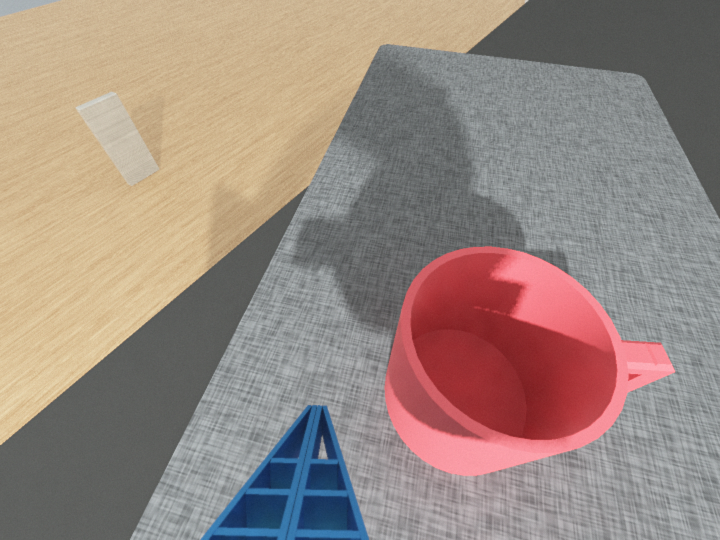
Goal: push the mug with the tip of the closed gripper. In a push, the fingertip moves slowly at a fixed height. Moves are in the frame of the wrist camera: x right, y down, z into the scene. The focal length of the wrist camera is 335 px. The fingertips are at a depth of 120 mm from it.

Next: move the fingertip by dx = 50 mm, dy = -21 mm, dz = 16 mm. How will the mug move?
It slides, and turns clockwise by about 5° (seen from above).

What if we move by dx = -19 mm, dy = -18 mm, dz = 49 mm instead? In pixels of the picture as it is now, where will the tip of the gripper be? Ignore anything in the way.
(291, 341)

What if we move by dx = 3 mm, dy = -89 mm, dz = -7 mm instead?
(323, 165)

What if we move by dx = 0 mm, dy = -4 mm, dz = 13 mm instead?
(320, 394)

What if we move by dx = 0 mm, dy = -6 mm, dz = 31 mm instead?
(326, 375)
